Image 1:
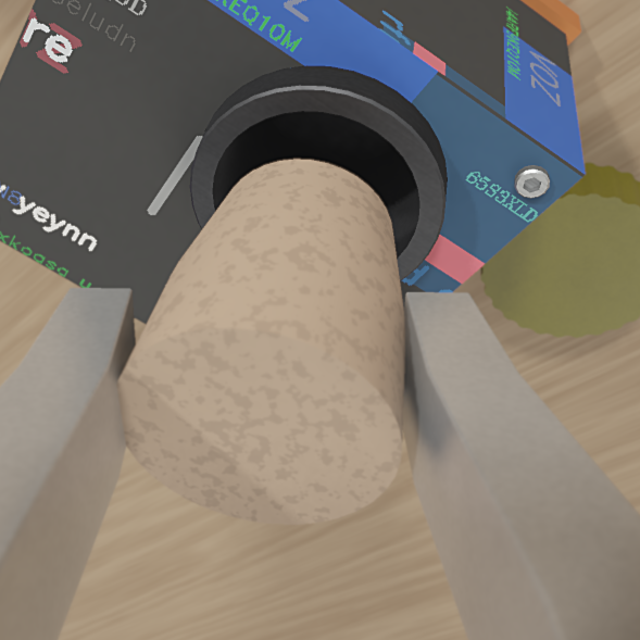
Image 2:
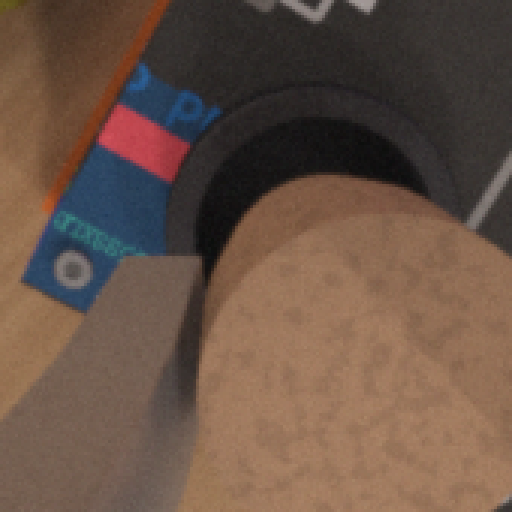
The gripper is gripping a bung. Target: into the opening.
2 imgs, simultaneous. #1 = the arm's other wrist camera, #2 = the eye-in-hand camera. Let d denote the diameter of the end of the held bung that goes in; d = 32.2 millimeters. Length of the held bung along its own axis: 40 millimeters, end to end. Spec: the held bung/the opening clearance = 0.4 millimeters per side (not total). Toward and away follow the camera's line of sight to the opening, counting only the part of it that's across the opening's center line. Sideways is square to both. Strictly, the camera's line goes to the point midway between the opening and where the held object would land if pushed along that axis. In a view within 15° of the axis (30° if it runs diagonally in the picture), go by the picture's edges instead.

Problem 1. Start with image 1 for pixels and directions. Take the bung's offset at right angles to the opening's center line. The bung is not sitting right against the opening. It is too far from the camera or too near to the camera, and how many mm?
Too near to the camera, by 2.0 mm.
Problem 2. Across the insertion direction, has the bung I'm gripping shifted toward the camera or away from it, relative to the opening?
It has shifted toward the camera.
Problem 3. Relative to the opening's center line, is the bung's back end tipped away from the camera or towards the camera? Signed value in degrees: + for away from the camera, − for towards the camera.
0
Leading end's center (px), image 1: (305, 234)
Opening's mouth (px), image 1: (314, 204)
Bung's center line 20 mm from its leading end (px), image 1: (282, 323)
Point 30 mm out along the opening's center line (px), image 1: (281, 332)
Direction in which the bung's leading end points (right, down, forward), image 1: [0.20, -0.66, 0.72]
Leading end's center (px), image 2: (325, 275)
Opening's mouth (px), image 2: (317, 239)
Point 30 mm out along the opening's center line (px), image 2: (351, 306)
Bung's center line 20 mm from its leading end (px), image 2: (349, 325)
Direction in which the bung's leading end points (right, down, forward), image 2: [-0.15, -0.29, 0.94]
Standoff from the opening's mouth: 10.5 mm
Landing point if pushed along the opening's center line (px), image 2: (315, 253)
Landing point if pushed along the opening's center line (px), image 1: (315, 194)
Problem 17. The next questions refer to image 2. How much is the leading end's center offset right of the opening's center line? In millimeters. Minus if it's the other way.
-1.0
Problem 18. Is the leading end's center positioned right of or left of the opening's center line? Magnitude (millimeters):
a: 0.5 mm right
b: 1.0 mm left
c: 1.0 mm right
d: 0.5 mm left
b
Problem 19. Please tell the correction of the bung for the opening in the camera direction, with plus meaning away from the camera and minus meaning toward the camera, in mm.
-1.7 mm
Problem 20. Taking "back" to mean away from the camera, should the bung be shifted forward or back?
forward
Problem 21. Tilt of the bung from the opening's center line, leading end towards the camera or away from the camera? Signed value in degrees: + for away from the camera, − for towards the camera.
0
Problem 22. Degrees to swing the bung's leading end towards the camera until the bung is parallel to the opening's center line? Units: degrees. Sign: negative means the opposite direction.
0
